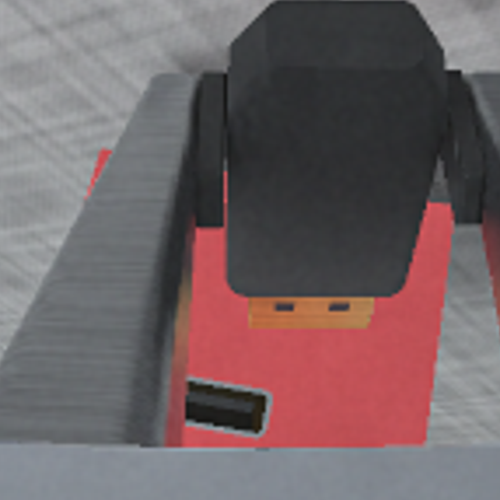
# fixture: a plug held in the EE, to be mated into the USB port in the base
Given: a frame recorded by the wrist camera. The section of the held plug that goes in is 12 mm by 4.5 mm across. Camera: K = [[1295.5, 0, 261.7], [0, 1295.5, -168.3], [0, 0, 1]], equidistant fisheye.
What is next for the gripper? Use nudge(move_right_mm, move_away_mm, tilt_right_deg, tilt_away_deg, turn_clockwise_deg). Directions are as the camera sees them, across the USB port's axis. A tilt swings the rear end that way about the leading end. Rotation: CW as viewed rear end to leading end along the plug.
nudge(-10.3, 0.2, -1, 0, 10)

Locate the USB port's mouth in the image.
(212, 405)

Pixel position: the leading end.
(308, 310)

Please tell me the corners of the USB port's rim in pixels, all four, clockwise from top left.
(165, 376), (268, 395), (260, 434), (155, 414)

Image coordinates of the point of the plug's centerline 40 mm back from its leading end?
(337, 86)

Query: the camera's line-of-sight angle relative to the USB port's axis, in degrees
20 deg

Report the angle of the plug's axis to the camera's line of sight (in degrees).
25 deg

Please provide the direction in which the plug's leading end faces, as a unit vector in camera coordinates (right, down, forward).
[-0.03, 0.72, 0.69]

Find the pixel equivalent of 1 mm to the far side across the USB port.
7.6

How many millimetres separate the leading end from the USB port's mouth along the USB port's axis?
29.0 mm

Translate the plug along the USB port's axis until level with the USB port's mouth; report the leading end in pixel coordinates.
(298, 407)

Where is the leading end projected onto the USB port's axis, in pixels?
(205, 307)

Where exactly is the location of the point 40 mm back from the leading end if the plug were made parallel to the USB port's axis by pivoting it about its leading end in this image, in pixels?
(329, 89)
